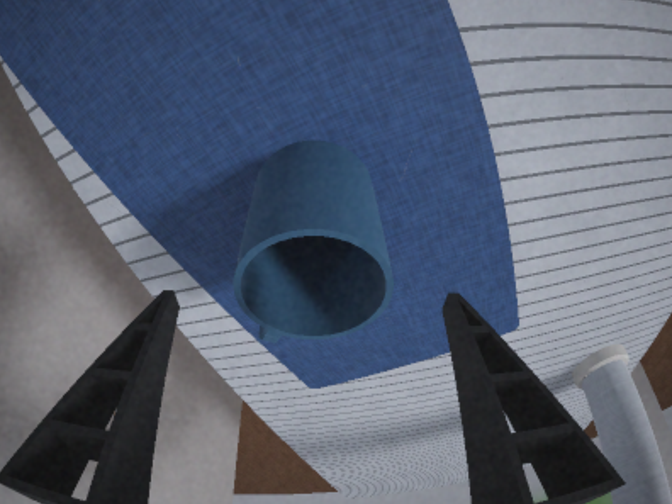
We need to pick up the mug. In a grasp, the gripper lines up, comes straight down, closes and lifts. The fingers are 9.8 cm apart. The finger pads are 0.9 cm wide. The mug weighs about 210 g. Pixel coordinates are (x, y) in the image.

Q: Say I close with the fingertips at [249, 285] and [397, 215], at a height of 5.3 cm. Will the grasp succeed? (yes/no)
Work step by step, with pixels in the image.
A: Way in: clear.
The fingers overlap it by 3.5 cm from their tips.
Width at the pads: 7.5 cm
Once gripped, the pads press on it head-on.
Weight: about 210 g
Center of mass: [309, 235], 0.9 cm horizontally from the middle of where it's gripped
The pads can hold that.
Answer: yes
